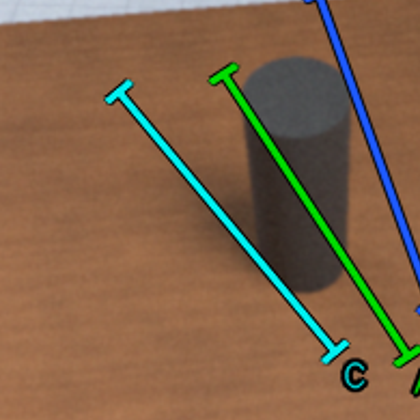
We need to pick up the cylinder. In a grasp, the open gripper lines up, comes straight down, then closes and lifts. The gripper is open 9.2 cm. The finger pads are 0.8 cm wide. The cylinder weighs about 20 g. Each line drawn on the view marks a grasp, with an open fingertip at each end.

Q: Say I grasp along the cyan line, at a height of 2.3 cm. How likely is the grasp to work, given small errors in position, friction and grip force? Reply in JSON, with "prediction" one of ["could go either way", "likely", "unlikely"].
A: {"prediction": "unlikely"}
